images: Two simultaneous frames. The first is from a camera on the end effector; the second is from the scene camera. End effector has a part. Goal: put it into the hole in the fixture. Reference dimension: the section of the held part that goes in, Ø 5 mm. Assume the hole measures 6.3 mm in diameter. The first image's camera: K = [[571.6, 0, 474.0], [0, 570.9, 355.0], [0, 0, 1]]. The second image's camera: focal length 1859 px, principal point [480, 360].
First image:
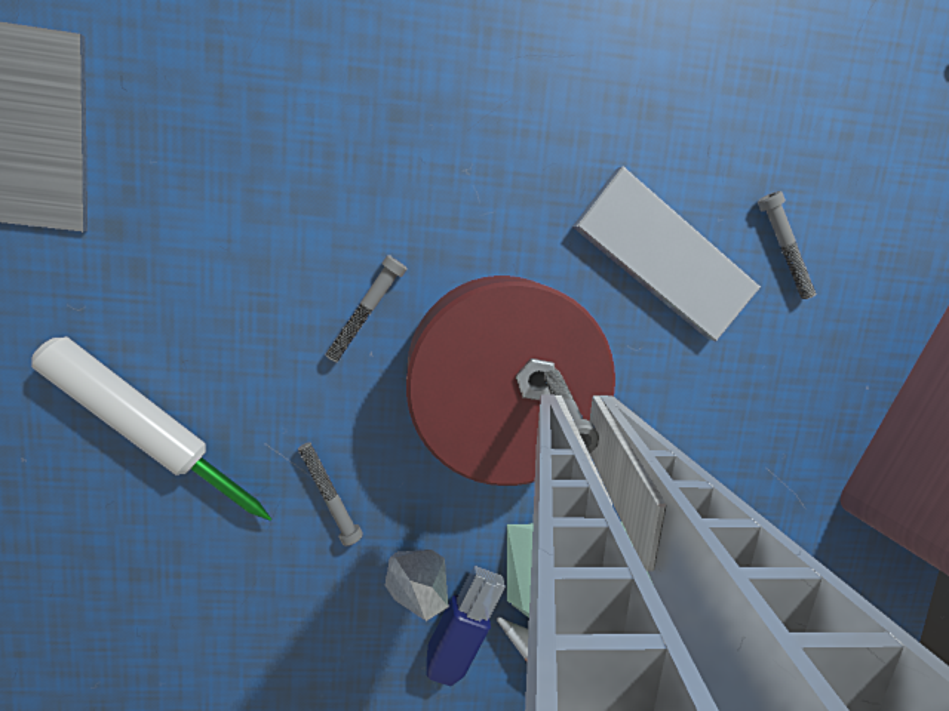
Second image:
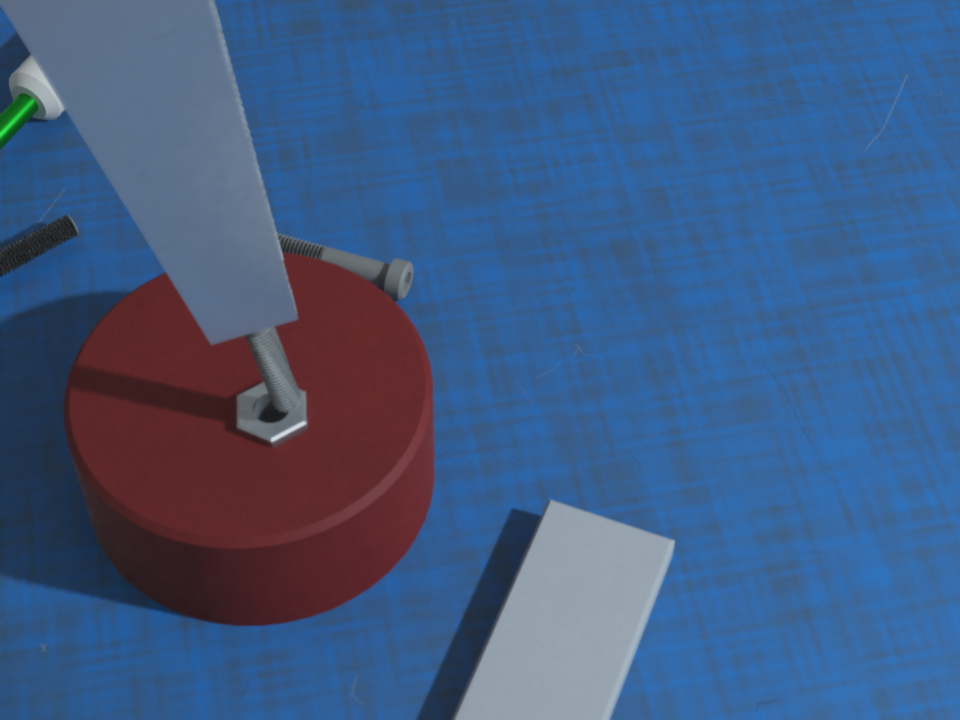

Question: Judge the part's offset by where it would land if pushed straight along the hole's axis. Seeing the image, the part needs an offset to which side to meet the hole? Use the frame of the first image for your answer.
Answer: The left
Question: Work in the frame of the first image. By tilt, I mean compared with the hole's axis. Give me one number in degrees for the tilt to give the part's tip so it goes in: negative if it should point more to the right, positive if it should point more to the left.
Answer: +3°
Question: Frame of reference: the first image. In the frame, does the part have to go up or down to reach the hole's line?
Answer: It has to go down in the frame.
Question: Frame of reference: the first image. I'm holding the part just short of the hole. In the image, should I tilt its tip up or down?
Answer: Down
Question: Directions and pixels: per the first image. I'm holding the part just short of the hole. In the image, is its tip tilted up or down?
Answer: Up
